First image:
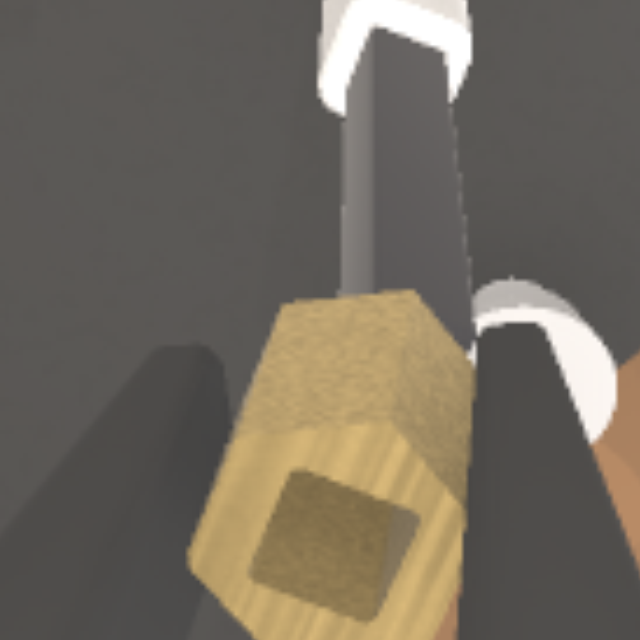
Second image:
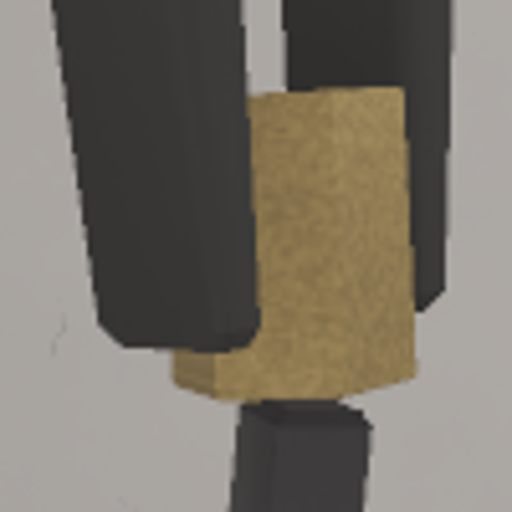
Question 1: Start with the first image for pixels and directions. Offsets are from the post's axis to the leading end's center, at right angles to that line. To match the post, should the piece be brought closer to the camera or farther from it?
Closer

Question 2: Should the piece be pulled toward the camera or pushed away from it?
pulled

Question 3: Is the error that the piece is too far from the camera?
Yes

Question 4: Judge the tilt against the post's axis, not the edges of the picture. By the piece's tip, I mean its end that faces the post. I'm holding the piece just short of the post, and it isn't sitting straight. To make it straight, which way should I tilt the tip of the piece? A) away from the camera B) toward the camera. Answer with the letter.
B

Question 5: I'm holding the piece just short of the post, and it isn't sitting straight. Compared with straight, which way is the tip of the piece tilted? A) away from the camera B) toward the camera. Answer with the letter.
A

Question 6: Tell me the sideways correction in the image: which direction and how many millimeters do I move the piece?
Right, 4 mm

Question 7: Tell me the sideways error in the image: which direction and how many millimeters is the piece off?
Left, 4 mm

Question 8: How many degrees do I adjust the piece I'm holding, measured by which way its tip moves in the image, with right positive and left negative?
-4.9°
